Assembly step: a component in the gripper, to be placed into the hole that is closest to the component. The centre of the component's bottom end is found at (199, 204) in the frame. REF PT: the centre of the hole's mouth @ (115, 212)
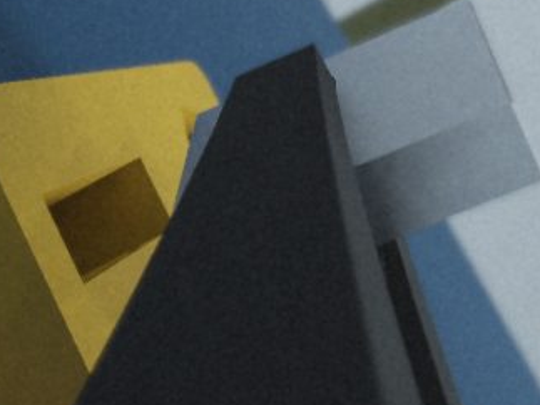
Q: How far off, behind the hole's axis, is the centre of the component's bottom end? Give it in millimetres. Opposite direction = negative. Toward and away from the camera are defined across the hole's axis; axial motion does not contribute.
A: -2.3
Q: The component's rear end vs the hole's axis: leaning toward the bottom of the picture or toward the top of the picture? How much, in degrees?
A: 5 degrees down
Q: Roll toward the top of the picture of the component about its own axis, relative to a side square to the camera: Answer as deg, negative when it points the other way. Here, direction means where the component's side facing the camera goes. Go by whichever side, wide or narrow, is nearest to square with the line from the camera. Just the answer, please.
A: -30
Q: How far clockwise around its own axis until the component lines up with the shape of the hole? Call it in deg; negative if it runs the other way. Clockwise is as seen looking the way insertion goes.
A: 26
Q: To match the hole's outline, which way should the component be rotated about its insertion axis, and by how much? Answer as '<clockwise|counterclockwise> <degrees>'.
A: clockwise 26
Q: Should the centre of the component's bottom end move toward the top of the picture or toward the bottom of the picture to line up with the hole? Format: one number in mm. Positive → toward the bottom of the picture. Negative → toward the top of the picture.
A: -3.4
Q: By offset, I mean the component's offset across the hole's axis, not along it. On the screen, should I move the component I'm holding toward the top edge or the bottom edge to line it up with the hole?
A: top
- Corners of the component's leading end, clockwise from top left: (194, 115), (228, 172), (205, 313), (160, 246)
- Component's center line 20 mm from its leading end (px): (375, 131)
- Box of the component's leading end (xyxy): [160, 115, 228, 313]
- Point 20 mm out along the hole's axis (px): (274, 126)
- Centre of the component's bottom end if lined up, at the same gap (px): (191, 170)
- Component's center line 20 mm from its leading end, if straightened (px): (367, 114)
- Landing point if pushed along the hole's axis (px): (120, 246)
